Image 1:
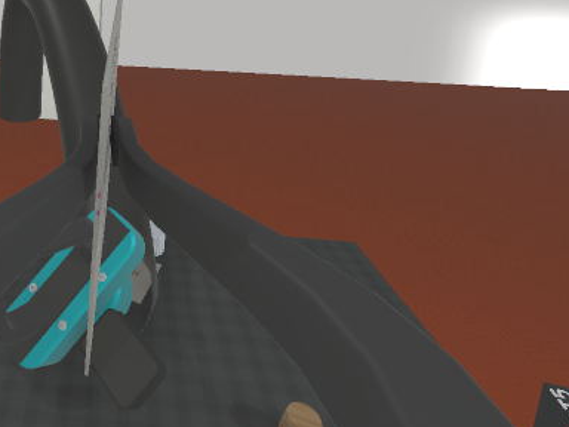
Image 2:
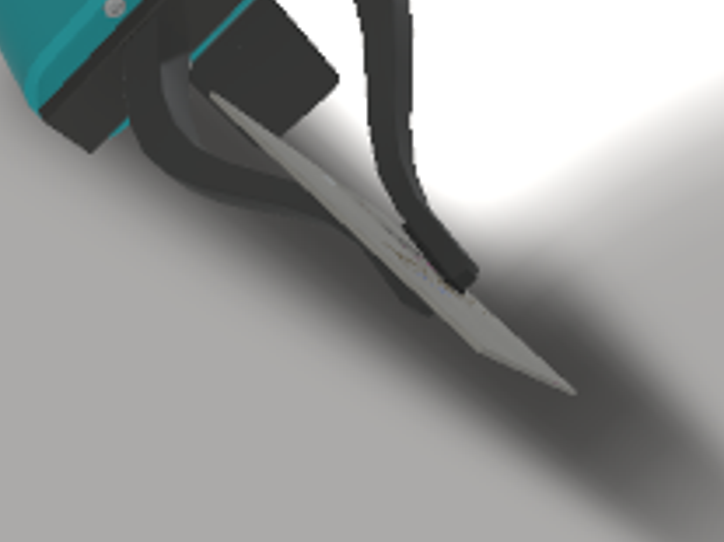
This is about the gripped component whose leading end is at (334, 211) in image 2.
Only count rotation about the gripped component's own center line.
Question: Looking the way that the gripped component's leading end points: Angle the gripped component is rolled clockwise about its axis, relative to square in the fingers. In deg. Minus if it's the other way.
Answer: 7
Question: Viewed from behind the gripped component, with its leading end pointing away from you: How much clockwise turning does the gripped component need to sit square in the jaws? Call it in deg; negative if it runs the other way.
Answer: -7
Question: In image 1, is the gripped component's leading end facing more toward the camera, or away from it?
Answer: away
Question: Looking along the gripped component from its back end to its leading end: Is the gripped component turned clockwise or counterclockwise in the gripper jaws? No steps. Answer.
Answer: clockwise
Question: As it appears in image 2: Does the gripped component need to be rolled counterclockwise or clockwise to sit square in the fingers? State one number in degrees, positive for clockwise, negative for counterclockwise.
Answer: 7
